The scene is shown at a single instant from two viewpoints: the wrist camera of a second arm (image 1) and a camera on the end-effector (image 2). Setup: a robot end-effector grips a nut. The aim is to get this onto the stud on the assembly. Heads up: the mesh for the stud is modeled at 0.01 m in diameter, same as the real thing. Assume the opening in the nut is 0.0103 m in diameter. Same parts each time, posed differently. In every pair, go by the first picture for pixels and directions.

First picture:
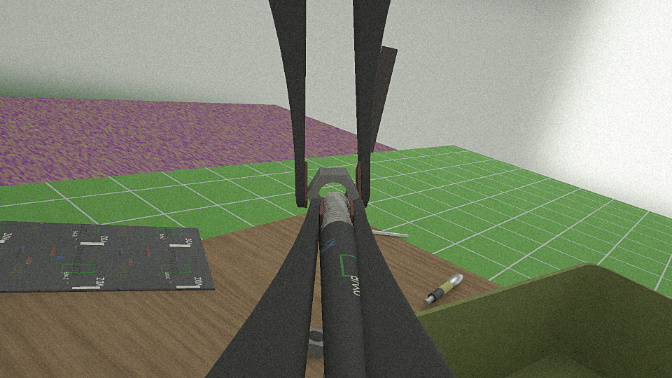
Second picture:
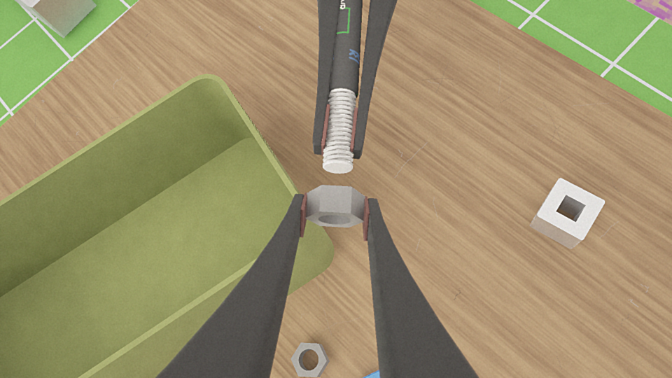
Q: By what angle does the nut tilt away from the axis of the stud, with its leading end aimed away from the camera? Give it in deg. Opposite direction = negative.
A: 0
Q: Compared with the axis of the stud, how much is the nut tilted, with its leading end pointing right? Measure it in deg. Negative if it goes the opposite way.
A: 0
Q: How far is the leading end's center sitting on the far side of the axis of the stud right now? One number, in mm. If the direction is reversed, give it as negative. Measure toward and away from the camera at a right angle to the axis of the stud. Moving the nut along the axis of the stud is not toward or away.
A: 0.0
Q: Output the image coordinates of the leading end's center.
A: [333, 196]

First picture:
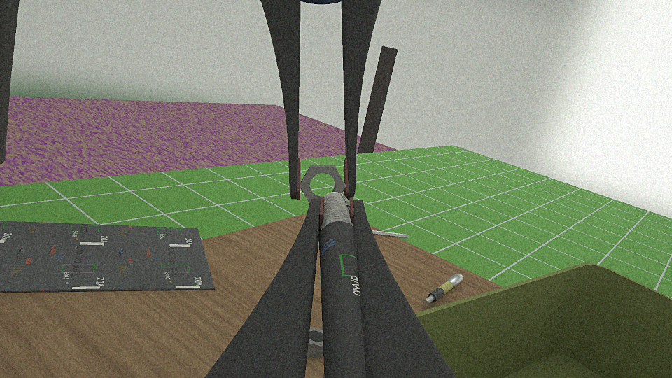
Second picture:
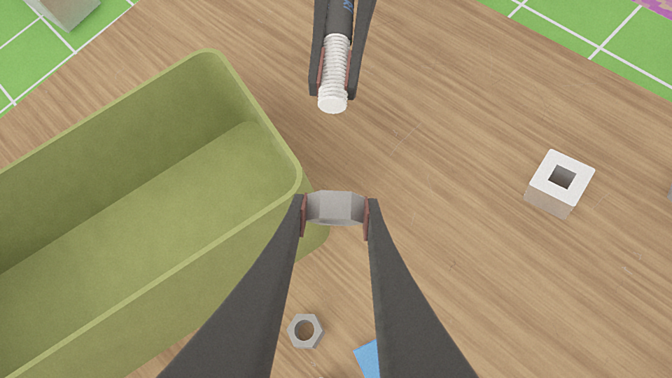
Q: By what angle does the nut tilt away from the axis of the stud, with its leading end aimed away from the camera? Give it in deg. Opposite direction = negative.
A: -12
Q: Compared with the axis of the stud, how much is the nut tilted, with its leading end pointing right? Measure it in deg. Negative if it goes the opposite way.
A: +2
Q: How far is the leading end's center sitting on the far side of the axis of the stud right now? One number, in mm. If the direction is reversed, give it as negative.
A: +3.1
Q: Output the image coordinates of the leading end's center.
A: [322, 186]
